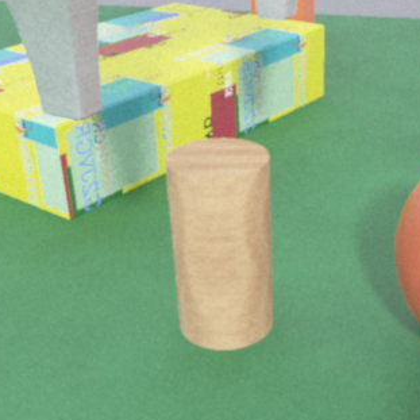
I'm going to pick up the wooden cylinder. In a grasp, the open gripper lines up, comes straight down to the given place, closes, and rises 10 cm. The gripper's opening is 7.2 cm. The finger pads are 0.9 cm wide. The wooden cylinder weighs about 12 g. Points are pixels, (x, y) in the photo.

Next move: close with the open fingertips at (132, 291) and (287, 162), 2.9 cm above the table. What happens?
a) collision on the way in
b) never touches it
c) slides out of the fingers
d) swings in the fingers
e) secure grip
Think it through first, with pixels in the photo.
Way in: clear.
The fingers overlap it by 1.6 cm from their tips.
Width at the pads: 2.3 cm
Once gripped, the pads press on it head-on.
Weight: about 12 g
Center of mass: (222, 243), 0.1 cm horizontally from the middle of where it's gripped
The pads can hold that.
Answer: e
